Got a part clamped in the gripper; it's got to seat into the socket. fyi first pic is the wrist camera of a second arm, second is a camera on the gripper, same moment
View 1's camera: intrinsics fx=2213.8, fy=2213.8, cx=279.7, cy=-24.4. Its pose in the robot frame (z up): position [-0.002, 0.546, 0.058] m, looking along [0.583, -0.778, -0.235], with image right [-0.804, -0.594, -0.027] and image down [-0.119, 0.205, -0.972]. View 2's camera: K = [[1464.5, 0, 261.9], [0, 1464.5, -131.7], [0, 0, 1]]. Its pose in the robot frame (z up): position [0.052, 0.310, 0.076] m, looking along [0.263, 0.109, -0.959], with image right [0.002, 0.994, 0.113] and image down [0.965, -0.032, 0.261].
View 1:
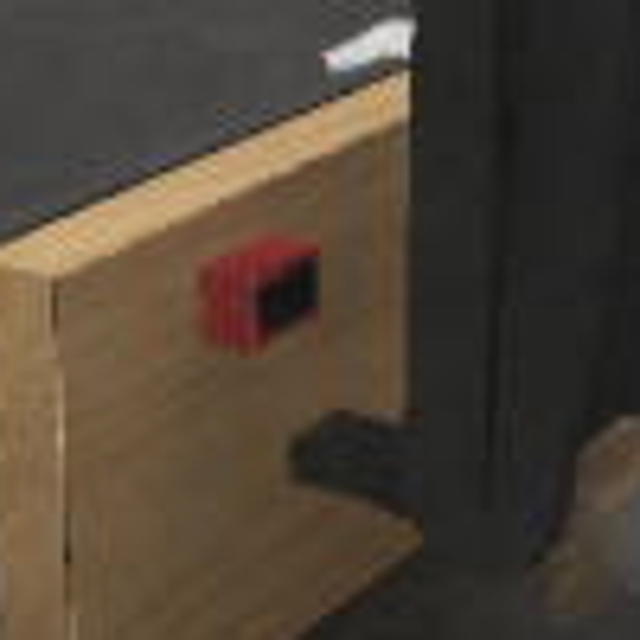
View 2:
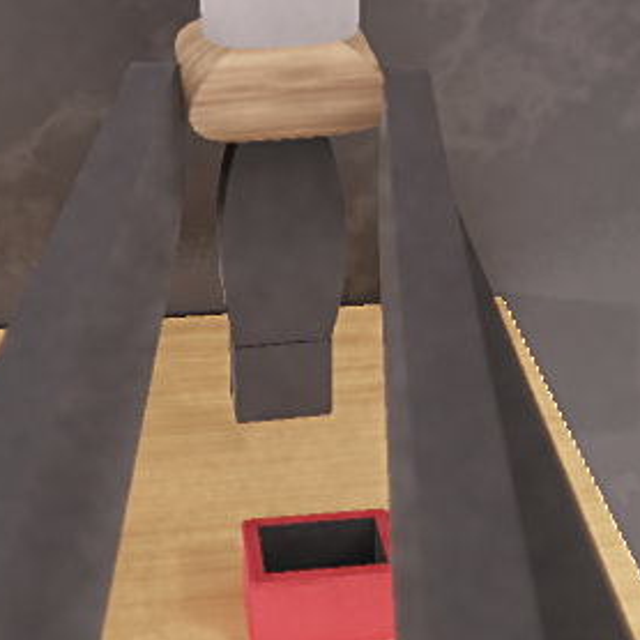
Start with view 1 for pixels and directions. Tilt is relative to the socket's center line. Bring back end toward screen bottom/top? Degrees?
Toward screen bottom, 2°
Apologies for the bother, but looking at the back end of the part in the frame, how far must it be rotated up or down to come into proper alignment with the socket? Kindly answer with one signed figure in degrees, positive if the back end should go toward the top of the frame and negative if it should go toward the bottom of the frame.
-2°
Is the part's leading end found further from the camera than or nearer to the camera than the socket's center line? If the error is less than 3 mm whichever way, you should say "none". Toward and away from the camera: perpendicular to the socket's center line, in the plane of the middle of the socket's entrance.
Further
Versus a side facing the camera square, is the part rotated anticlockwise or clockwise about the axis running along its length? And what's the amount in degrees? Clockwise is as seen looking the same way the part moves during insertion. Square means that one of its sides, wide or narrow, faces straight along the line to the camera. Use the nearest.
Hard to tell from this view: probably between 5 degrees anticlockwise and 37 degrees anticlockwise. A closer look or another angle would help.
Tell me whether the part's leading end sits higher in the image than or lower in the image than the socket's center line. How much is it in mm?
Lower, 17.1 mm
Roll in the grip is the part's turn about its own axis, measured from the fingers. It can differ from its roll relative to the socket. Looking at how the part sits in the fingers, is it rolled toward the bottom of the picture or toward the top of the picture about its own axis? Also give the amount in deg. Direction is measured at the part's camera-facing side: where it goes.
Down, 11 degrees
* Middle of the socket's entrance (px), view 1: [287, 299]
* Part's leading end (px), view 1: [313, 443]
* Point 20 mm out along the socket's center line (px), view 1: [416, 331]
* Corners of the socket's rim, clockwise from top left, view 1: [256, 289], [314, 258], [316, 309], [258, 340]
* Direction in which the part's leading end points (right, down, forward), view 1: [-0.81, -0.09, 0.58]
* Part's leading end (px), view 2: [280, 405]
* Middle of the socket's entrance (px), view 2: [321, 544]
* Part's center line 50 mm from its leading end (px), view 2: [279, 5]
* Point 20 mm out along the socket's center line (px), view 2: [323, 375]
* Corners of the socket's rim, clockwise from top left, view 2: [256, 525], [375, 516], [388, 563], [264, 574]
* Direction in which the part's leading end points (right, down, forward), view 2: [0.01, 0.96, 0.29]
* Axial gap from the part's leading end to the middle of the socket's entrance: 2.4 mm
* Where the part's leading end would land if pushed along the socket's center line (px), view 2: [280, 422]
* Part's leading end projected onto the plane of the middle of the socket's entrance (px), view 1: [298, 439]
